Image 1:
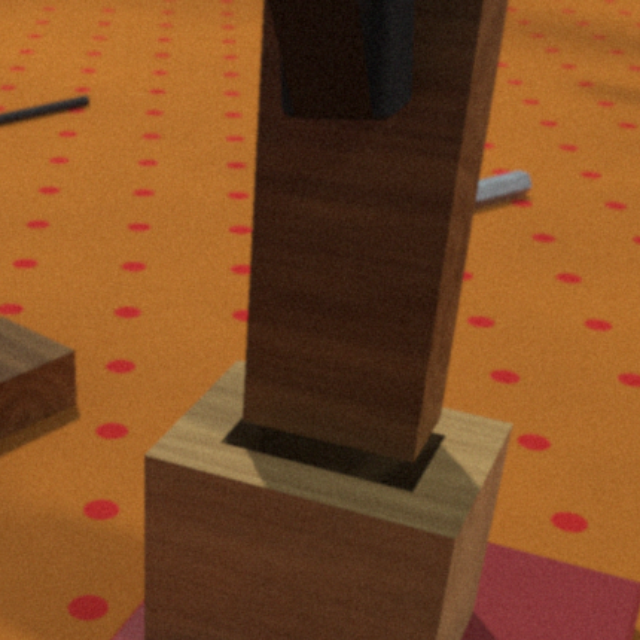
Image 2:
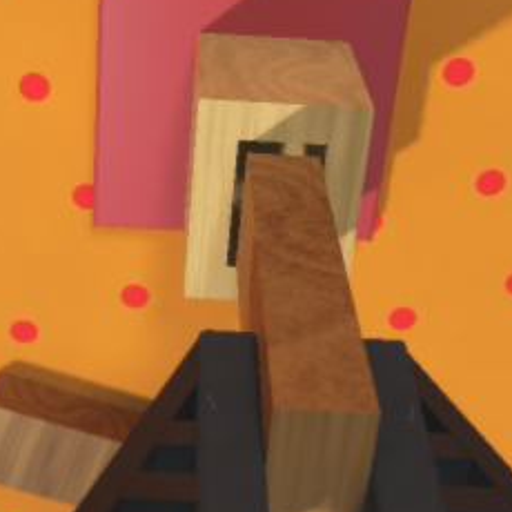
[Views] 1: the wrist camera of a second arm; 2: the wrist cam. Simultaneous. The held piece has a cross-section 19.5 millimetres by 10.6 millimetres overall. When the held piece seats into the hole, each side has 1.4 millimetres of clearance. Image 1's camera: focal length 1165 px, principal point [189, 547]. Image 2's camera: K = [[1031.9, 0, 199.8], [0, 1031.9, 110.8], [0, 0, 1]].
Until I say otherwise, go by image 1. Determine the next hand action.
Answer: It's lined up and straight, so push it straight in.

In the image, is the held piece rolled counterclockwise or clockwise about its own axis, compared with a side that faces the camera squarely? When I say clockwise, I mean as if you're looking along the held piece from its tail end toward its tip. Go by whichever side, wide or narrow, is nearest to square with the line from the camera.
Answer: clockwise

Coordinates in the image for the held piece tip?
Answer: [341, 419]

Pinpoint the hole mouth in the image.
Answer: [333, 439]

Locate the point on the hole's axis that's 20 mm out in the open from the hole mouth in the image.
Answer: [352, 270]

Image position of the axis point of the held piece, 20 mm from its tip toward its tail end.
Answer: [360, 246]

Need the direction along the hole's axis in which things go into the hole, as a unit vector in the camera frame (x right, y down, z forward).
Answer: [-0.02, 0.81, 0.58]

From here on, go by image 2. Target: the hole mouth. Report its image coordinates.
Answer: [275, 207]

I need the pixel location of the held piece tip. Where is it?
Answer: [276, 212]

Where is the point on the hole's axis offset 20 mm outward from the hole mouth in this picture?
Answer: [285, 281]

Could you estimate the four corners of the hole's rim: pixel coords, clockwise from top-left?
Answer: [237, 139], [327, 144], [310, 270], [226, 266]

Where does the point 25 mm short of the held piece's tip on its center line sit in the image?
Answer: [290, 311]

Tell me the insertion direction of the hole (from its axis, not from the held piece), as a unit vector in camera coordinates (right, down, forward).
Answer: [-0.01, -0.42, 0.91]

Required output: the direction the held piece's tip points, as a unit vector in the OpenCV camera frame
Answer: [-0.01, -0.42, 0.91]

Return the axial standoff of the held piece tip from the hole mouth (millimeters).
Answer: 2.6 mm

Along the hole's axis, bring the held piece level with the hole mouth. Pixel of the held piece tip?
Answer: [275, 203]

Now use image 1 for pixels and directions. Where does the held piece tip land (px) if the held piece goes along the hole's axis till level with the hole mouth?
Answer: [339, 440]

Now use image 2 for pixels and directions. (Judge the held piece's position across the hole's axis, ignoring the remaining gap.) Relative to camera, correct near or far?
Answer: Far

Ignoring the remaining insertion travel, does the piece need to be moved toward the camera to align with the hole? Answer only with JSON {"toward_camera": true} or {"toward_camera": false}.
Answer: {"toward_camera": false}
